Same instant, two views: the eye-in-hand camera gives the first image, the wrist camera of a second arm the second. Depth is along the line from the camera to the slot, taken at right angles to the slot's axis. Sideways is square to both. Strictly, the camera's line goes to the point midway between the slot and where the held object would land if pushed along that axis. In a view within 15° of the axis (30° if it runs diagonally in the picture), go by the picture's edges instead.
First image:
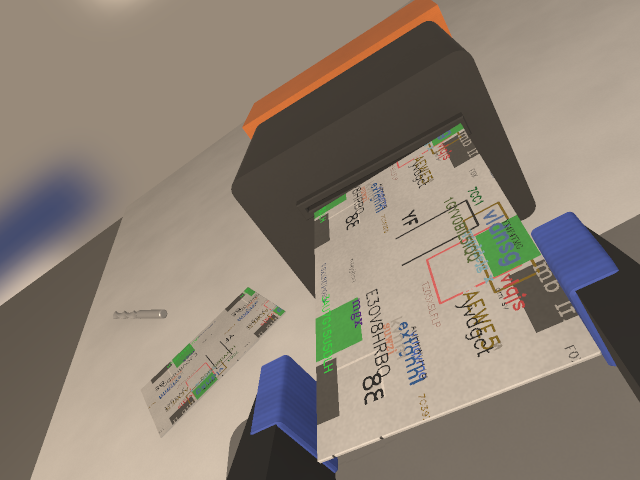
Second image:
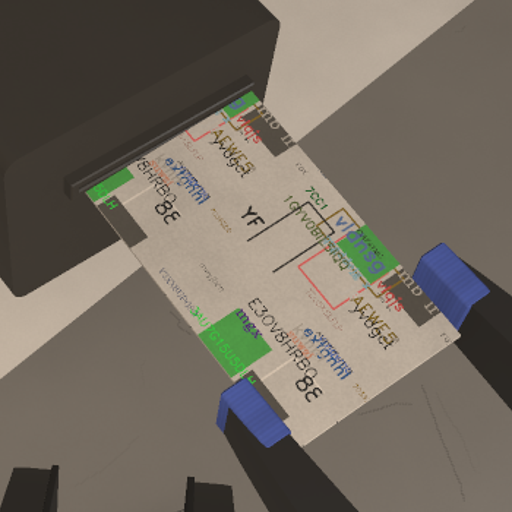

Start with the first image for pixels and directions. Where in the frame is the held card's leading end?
(383, 171)

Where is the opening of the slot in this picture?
(379, 172)

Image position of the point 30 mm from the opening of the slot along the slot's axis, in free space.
(387, 219)

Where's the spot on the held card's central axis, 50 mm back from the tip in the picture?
(409, 276)

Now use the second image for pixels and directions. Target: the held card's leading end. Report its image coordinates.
(169, 140)

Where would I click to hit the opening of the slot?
(165, 141)

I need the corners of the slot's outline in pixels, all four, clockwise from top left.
(83, 186), (242, 95), (242, 98), (83, 189)

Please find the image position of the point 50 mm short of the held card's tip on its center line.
(286, 283)

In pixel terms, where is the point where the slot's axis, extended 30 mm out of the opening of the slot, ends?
(235, 219)

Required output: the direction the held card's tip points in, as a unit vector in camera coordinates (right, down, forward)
[-0.58, -0.77, 0.27]

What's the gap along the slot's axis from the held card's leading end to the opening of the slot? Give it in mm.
0.4 mm

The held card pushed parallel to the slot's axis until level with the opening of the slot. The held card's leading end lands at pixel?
(168, 139)

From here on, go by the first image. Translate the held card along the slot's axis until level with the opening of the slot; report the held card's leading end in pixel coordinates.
(383, 170)

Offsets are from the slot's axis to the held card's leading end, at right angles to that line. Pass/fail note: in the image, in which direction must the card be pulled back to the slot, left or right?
Left

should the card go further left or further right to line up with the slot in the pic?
further left

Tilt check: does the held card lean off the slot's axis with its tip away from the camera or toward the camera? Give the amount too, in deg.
toward, 5 deg

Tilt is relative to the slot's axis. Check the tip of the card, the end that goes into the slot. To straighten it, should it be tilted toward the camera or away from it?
Away from it

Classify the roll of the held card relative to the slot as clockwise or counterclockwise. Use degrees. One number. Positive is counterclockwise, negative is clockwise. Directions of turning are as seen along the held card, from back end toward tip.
4

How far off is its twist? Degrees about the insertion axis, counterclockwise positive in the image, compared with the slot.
+4

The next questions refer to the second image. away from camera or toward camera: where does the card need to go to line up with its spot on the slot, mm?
toward camera, 0.8 mm

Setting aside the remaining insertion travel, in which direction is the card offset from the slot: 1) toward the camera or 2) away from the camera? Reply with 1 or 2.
2
